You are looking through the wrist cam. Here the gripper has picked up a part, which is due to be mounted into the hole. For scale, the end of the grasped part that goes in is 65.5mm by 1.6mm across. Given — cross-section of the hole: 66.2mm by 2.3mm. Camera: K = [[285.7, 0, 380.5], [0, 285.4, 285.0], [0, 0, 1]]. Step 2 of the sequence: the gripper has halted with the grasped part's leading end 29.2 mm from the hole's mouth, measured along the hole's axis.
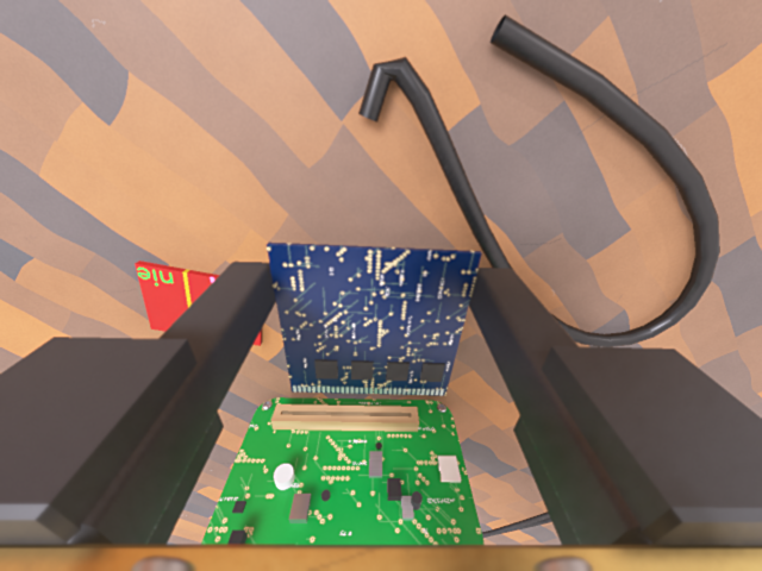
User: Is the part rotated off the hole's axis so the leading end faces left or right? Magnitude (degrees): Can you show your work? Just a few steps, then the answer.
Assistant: Leading end at (369, 392)
50 mm back along its center line: (373, 294)
If it were straight, that would be at (371, 294)
The difference has a component of 1.6 px right
At about 2.96 px/mm, that's 1.6 / 2.96 = 0.5 mm
Its tail end leans asin(0.5 / 50) = 1° that way, so its leading end points left
Answer: 1° left

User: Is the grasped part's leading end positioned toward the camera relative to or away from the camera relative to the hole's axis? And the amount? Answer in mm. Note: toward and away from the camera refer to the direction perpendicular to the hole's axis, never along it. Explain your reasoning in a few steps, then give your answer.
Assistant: Leading end at (369, 392), hole at (346, 413)
Gap along the axis ≈ 29.2 mm
Pushed straight in, it lands at (368, 432)
Its miss has a component of 19.9 px toward the camera
Scale that way ≈ 1.88 px/mm
Offset = 19.9 / 1.88 = 10.6 mm
Answer: 10.6 mm toward
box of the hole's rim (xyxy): [281, 410, 410, 416]
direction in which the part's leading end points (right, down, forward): [-0.05, 0.85, 0.52]
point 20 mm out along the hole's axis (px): (345, 387)
